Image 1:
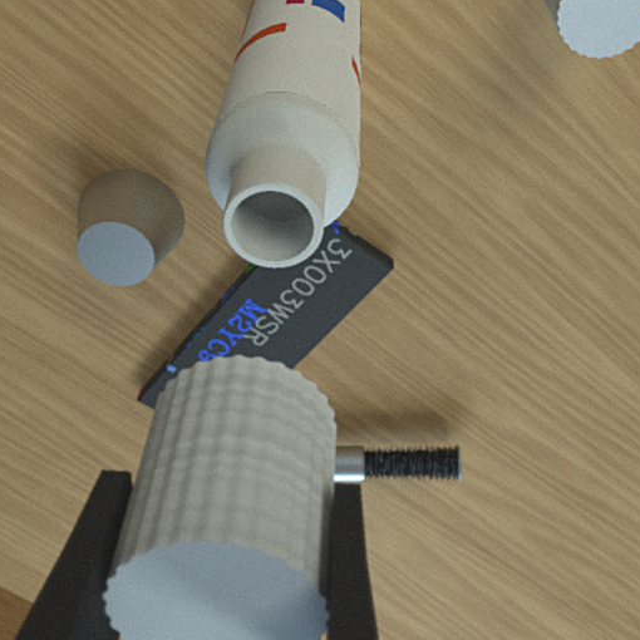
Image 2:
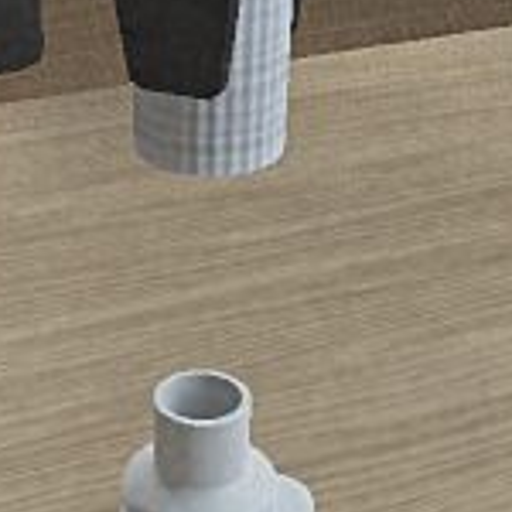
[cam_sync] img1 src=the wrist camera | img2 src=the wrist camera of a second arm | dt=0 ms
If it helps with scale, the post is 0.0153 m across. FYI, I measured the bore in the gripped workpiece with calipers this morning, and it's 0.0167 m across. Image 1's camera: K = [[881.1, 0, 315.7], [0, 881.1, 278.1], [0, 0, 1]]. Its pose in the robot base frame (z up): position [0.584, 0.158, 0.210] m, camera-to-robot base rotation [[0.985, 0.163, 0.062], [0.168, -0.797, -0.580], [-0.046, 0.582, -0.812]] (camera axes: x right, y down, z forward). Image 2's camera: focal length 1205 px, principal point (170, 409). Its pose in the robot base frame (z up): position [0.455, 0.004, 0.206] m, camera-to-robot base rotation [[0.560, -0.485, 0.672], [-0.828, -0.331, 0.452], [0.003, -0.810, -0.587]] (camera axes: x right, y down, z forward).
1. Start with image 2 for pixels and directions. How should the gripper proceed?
It's lined up and straight, so slide it straight on.
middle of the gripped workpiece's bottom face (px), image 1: (245, 424)
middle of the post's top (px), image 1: (272, 227)
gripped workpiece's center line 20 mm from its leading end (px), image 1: (222, 576)
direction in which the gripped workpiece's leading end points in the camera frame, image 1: [0.04, -0.58, 0.82]
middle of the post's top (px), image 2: (201, 396)
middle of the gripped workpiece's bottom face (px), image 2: (208, 144)
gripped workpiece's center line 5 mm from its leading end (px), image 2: (209, 109)
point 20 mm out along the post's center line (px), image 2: (204, 284)
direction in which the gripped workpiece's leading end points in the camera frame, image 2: [0.00, 0.81, 0.58]
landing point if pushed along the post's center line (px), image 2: (203, 394)
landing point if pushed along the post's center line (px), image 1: (275, 227)
